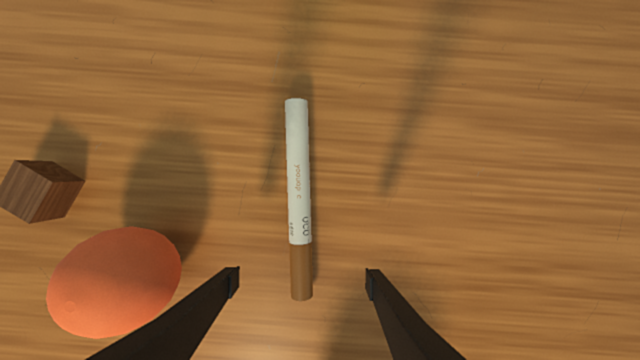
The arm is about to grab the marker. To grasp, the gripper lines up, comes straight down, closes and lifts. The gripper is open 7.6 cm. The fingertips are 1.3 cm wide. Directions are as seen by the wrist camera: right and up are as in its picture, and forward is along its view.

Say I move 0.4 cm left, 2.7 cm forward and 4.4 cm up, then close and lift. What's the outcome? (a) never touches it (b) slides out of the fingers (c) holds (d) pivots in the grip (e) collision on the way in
c
